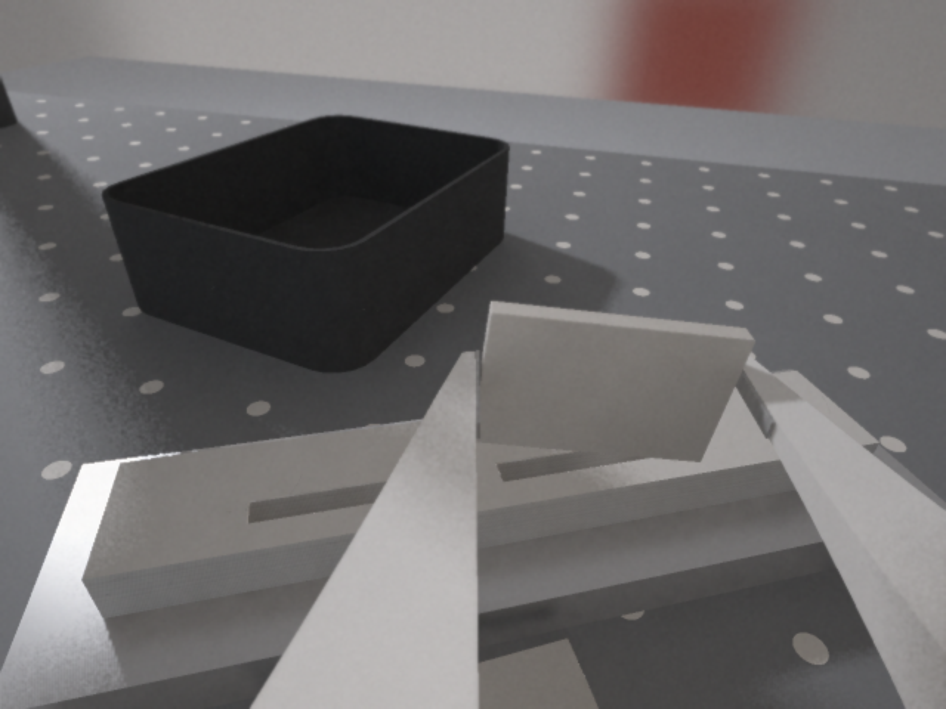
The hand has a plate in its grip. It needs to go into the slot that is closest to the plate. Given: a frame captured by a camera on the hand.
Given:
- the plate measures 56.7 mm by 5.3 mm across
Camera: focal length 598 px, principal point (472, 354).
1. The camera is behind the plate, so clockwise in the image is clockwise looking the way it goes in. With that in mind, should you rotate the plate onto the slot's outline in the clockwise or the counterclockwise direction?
Rotate it in the counterclockwise direction.

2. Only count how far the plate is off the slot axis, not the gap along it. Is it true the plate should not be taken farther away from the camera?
No

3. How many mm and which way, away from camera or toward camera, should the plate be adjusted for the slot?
23 mm away from the camera.

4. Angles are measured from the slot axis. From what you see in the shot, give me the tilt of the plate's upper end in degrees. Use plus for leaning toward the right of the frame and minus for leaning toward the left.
4.6°

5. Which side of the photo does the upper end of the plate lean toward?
The right.

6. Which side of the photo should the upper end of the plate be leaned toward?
The left.

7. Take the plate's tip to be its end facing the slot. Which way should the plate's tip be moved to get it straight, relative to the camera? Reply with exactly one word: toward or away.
away

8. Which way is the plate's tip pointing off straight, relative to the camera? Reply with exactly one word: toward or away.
toward

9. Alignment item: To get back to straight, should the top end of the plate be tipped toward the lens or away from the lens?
The top end should be tipped 2.5° toward the lens.

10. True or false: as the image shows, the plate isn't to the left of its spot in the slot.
False

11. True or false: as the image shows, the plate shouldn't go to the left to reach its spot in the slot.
True

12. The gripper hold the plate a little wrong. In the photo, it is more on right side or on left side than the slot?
Left side
